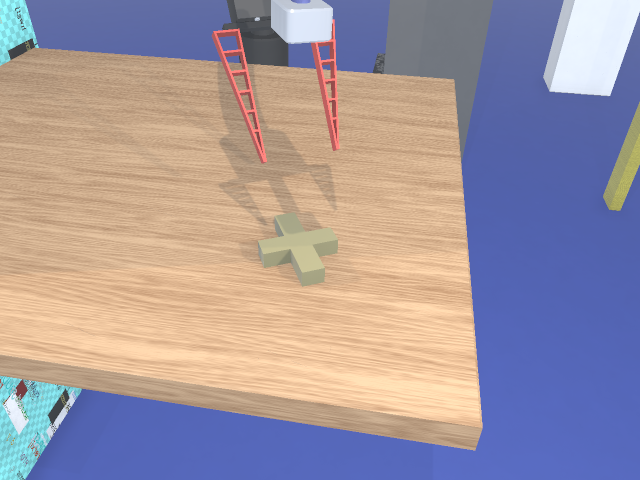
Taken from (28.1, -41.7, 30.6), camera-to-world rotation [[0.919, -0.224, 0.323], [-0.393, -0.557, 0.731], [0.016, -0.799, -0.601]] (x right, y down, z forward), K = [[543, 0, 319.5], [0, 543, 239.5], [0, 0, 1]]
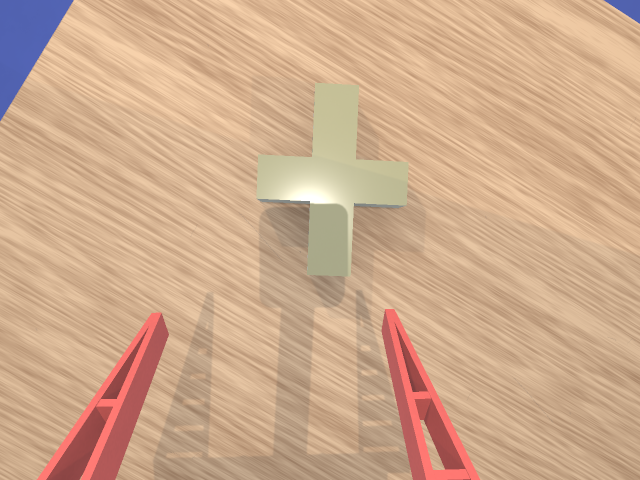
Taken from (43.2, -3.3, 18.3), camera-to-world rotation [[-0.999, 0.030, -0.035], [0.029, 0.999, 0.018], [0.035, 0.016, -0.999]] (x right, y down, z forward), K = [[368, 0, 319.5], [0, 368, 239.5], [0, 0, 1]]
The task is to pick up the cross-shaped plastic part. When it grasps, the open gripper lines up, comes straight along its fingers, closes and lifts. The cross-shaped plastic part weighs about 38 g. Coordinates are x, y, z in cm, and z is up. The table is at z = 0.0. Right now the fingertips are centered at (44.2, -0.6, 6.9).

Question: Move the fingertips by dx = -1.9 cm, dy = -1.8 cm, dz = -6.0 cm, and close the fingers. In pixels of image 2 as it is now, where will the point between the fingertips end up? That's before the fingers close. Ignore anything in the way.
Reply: (324, 251)

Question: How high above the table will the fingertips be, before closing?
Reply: 1.0 cm

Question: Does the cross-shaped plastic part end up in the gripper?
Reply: Yes

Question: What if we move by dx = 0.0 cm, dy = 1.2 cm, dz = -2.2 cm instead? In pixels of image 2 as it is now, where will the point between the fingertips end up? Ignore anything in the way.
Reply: (281, 341)

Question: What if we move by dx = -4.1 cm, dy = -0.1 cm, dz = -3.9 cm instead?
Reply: (381, 293)

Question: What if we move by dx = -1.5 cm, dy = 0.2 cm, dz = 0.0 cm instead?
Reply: (324, 326)

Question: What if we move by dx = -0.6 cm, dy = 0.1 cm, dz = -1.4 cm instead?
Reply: (295, 313)
